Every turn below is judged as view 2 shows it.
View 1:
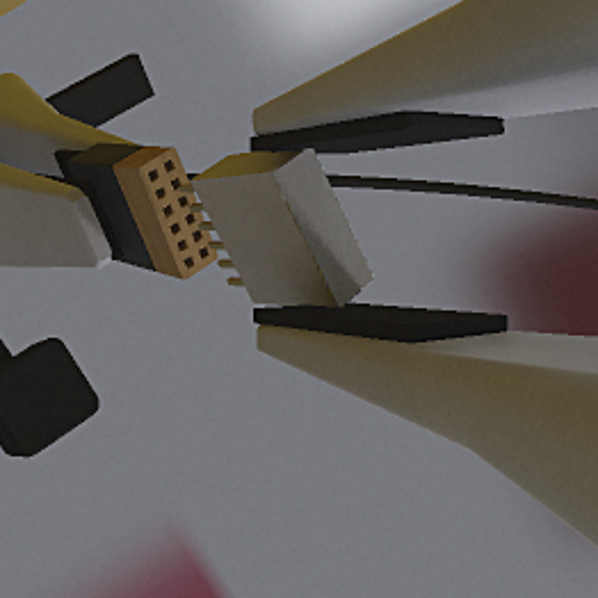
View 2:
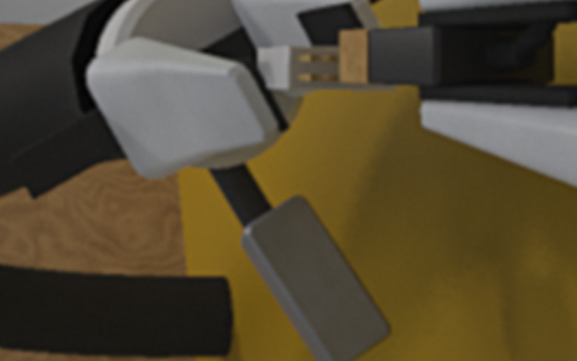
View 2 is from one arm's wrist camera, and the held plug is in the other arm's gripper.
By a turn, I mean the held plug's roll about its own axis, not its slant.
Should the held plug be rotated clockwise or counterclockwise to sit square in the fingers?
counterclockwise

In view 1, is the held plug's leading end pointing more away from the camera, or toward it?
away

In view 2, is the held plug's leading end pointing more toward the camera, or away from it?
toward
